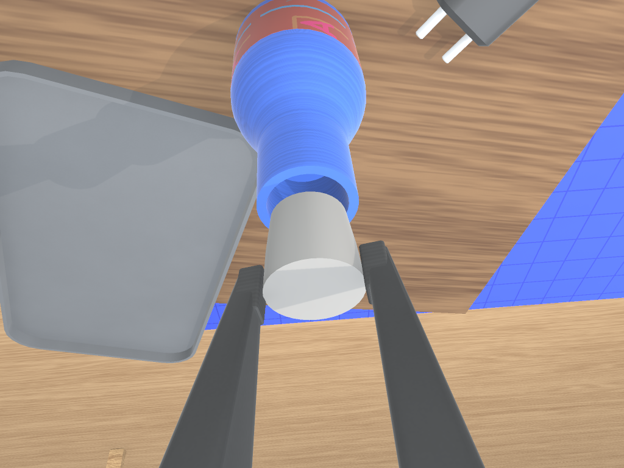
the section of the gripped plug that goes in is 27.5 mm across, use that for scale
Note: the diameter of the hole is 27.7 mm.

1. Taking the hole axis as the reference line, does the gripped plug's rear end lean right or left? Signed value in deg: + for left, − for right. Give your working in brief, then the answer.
Leading end at (308, 219)
20 mm back along its center line: (312, 268)
If it were straight, that would be at (312, 268)
The difference has a component of 0.0 px left
At about 3.43 px/mm, that's 0.0 / 3.43 = 0.0 mm
Its rear end leans asin(0.0 / 20) = 0° that way
Answer: 0
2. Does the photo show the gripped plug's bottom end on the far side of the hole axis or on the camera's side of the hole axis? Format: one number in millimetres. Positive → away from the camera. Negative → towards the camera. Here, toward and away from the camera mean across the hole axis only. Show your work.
Leading end at (308, 219), hole at (307, 205)
Gap along the axis ≈ 8.0 mm
Pushed straight in, it lands at (307, 202)
Its miss has a component of 3.3 px towards the camera
Scale that way ≈ 2.18 px/mm
Offset = 3.3 / 2.18 = 1.5 mm
Answer: -1.5
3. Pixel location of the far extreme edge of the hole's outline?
(310, 233)
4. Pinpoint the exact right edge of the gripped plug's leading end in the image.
(346, 216)
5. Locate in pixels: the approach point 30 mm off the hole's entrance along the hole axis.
(314, 277)
